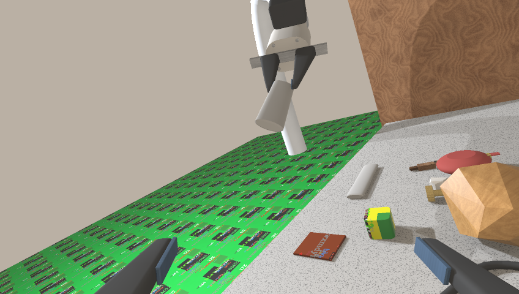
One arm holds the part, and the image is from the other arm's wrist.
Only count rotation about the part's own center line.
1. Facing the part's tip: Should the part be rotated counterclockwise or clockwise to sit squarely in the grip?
Counterclockwise
